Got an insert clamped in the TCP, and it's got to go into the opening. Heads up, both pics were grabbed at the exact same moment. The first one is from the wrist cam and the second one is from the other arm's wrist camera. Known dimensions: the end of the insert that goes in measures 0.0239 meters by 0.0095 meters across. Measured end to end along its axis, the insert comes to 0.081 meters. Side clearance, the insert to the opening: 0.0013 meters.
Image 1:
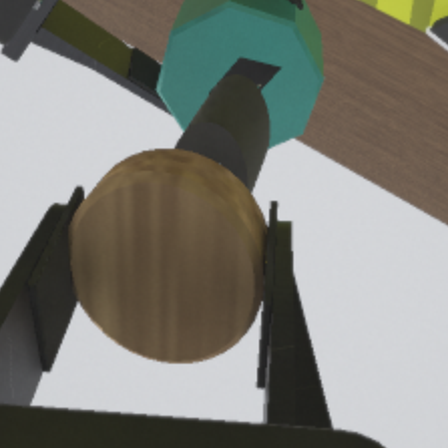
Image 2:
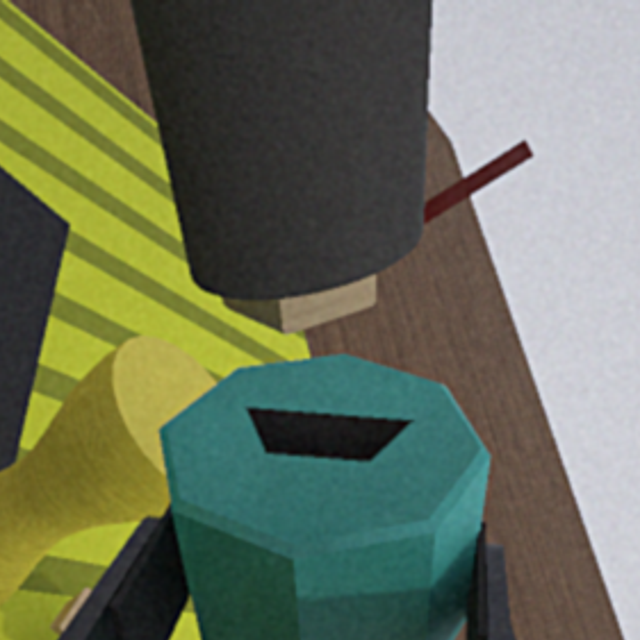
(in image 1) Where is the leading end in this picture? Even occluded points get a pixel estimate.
[241, 120]
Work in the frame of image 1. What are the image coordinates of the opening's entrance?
[239, 87]
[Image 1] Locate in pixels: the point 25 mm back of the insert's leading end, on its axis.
[223, 156]
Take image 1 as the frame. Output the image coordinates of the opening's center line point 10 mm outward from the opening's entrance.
[236, 100]
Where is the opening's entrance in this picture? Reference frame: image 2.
[324, 435]
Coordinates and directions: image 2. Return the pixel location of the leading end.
[315, 303]
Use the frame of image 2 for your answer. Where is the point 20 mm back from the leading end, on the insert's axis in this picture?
[304, 165]
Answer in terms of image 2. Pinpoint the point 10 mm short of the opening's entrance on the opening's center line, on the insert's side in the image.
[321, 381]
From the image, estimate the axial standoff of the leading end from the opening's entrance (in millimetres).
22
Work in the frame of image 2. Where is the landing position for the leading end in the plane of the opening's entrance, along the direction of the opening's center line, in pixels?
[320, 426]
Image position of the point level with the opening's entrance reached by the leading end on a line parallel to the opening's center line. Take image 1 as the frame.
[246, 89]
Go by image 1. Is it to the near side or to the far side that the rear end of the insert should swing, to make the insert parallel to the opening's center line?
far side
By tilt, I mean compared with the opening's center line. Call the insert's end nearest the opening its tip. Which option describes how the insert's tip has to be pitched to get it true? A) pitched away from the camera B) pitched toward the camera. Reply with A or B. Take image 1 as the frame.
B
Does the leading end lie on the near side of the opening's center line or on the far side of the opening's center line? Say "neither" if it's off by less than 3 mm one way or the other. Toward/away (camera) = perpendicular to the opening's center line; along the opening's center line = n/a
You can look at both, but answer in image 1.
neither
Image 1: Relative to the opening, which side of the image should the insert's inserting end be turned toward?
Left
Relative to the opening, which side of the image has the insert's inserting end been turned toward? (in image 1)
Right
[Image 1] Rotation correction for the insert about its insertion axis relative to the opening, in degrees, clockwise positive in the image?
+36
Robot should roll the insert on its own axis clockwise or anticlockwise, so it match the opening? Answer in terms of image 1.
clockwise
